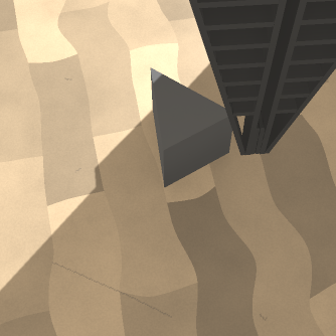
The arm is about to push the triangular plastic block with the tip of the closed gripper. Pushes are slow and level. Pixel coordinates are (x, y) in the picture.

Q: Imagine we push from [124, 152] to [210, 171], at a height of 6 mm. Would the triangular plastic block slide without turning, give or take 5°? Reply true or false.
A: false
